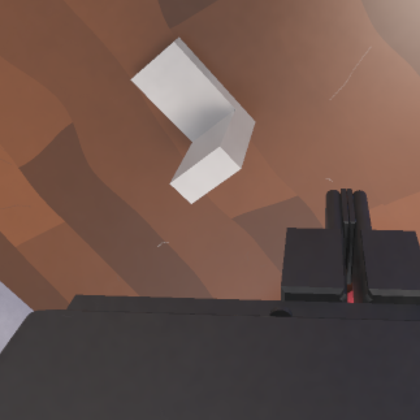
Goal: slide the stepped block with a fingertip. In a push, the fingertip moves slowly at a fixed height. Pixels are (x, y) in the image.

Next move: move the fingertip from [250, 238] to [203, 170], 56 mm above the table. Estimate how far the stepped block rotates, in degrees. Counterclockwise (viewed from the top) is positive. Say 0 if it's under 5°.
0

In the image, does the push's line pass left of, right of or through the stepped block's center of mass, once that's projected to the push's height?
Through it

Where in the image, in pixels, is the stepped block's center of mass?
[205, 128]

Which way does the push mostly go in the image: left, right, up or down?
up
